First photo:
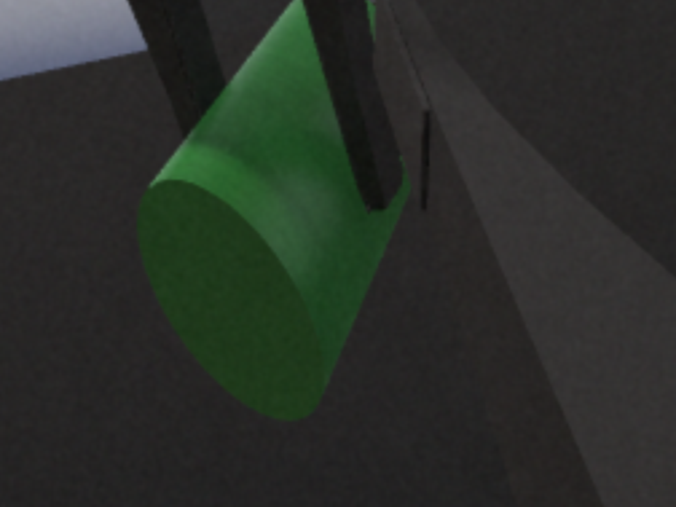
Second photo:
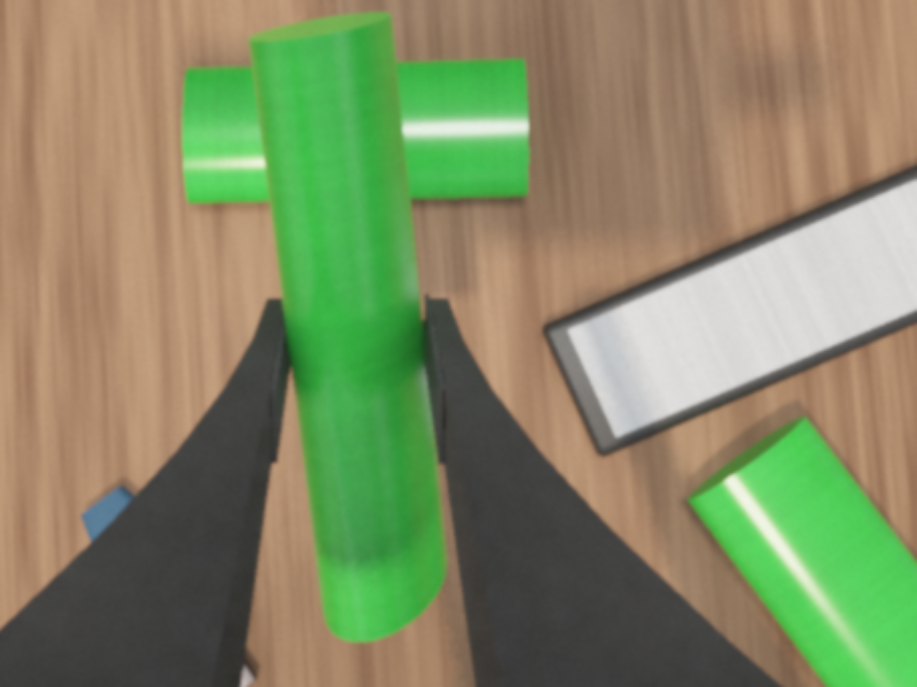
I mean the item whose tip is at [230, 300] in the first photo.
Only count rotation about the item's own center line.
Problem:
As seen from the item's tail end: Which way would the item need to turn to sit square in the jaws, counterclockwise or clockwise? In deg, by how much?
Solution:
Counterclockwise, 16 deg
